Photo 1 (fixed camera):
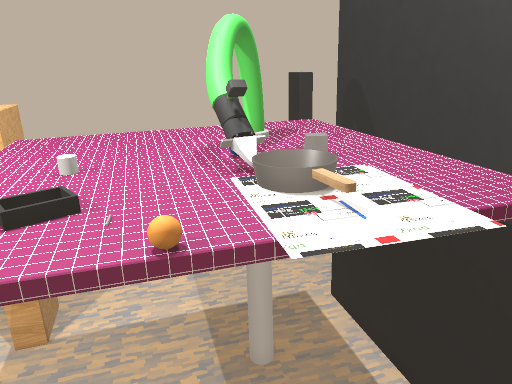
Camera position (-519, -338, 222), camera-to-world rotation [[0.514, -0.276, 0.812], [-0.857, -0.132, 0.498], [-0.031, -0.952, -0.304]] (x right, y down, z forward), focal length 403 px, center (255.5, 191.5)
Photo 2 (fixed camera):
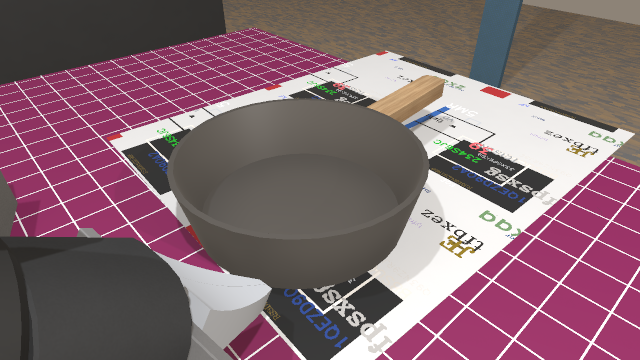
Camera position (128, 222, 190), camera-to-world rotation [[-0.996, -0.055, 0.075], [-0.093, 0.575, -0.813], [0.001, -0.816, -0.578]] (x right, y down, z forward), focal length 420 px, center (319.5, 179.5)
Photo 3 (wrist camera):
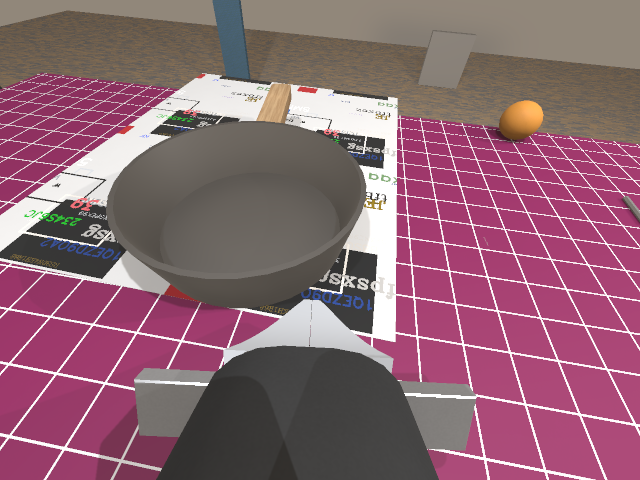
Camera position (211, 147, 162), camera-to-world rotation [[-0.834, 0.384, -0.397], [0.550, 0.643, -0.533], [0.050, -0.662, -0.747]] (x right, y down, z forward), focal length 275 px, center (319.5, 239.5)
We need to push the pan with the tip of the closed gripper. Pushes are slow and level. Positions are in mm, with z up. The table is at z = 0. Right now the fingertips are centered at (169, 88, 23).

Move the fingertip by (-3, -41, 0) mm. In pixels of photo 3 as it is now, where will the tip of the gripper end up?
(281, 256)

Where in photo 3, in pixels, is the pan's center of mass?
(253, 206)

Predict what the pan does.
It slides along with almost no turn.

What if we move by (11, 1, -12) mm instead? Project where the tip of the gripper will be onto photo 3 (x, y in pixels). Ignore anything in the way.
(295, 330)

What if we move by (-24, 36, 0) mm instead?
(387, 341)
